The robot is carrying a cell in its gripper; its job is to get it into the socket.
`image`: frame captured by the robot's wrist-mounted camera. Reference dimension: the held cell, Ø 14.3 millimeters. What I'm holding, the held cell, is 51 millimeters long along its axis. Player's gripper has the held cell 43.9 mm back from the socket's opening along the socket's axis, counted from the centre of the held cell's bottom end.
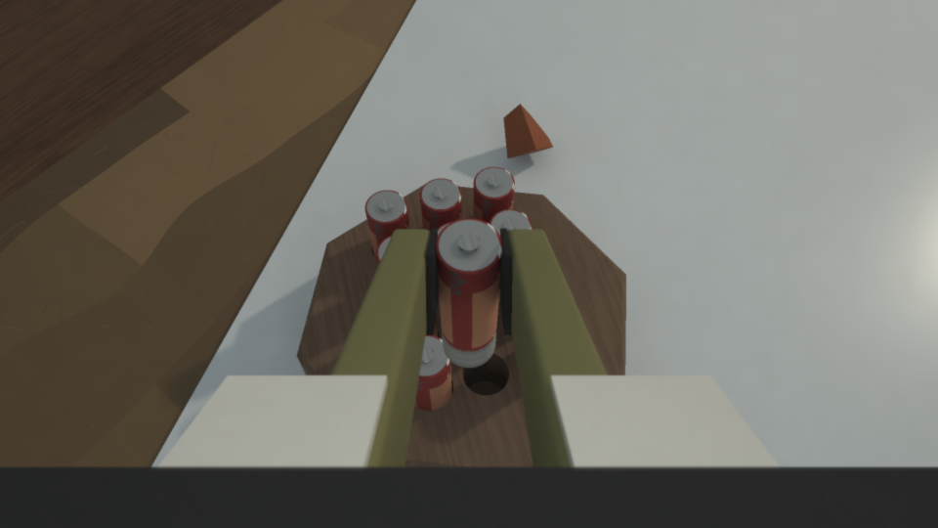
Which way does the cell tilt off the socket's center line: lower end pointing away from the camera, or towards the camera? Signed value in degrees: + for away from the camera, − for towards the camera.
1
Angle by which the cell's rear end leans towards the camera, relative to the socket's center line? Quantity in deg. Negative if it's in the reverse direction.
1
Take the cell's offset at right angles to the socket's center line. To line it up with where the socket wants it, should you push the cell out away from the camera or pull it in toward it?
Push out
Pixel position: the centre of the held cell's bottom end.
[469, 343]
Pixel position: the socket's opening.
[485, 373]
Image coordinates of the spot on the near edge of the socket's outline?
[485, 395]
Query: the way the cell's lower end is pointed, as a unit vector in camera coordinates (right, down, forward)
[0.00, 0.51, 0.86]
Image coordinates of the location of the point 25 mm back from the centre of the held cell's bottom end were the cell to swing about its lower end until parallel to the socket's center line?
[469, 299]
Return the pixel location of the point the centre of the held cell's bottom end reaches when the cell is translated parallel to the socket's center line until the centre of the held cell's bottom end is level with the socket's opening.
[469, 402]
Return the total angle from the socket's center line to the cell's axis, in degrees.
1
